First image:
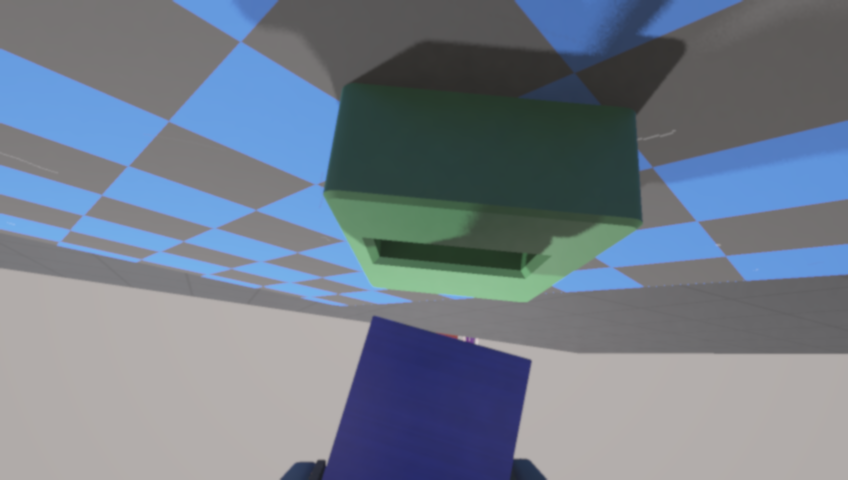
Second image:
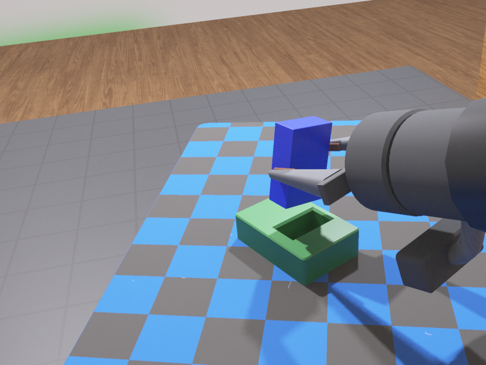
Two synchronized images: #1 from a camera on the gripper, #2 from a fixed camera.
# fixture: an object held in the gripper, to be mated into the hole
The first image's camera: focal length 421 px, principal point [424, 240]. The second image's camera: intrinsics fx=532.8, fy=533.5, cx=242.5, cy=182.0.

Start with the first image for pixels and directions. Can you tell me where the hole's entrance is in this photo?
[452, 260]
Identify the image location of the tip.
[448, 339]
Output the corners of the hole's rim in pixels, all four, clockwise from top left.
[370, 240], [541, 256], [520, 276], [378, 263]
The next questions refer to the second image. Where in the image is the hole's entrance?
[303, 222]
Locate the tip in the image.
[296, 199]
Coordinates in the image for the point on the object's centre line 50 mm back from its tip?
[301, 143]
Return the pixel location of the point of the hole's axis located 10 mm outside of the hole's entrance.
[303, 213]
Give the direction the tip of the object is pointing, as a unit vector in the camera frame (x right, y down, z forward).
[-0.06, 0.92, 0.39]
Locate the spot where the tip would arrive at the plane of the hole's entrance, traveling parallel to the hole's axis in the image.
[297, 220]
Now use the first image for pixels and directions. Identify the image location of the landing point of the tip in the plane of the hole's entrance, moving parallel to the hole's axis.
[454, 266]
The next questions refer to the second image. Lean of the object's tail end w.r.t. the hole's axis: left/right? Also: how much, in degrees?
Right, 7 degrees
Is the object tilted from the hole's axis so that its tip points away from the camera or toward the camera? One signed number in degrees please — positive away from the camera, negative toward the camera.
-7
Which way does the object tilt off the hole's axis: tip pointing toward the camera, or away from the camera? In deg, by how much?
Toward, 7 degrees
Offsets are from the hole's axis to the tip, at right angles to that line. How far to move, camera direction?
4.5 mm toward the camera.
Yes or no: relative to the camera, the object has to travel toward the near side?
Yes
